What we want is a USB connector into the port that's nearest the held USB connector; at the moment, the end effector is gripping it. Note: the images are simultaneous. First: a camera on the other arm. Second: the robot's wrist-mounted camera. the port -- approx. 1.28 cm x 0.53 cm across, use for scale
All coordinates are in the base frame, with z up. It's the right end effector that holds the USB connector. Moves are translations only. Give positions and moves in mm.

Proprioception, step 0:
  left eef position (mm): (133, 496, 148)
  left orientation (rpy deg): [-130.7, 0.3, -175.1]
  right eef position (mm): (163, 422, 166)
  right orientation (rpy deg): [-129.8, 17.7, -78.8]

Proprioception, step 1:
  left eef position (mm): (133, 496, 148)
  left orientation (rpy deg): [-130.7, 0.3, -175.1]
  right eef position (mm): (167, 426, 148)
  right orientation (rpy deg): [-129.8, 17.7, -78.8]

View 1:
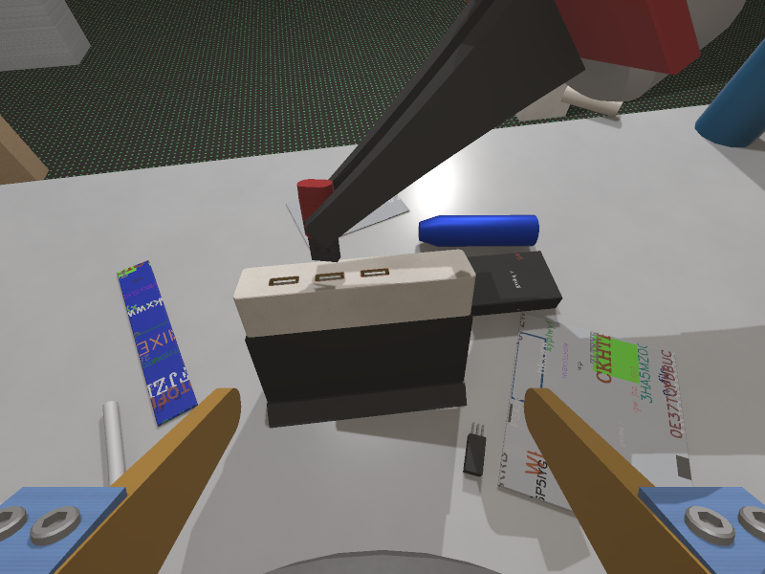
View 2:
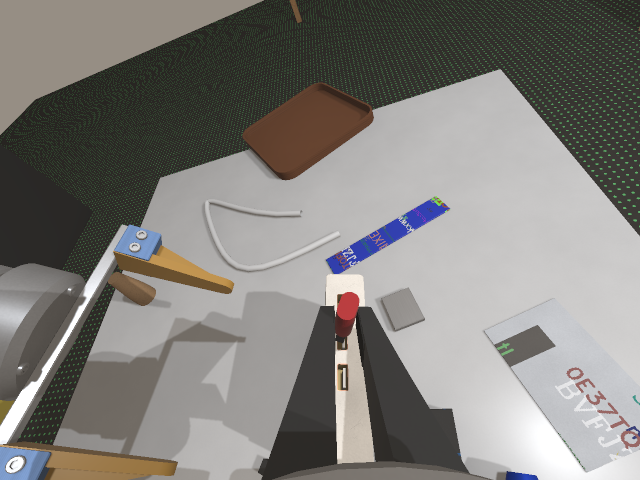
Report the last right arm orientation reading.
[-129.8, 17.7, -78.8]
